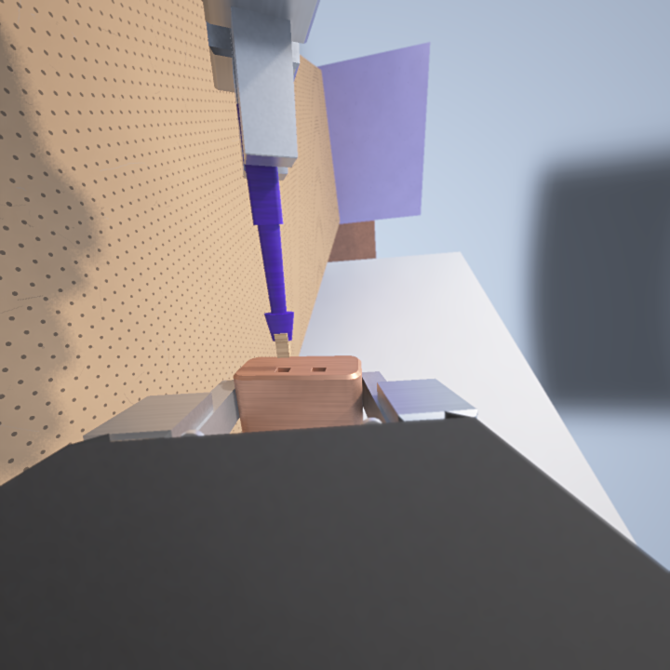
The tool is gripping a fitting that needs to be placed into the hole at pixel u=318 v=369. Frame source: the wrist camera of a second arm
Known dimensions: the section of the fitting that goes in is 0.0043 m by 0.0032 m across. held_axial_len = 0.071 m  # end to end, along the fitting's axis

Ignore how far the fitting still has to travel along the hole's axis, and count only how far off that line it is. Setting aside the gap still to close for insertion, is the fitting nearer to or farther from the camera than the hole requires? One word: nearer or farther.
farther
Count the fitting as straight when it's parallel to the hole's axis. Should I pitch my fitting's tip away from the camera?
No.
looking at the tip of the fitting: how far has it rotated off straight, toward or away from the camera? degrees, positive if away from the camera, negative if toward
+7°
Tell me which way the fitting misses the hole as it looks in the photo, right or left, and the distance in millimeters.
Left, 11.4 millimeters
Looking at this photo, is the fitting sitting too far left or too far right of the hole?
It's sitting too far left.
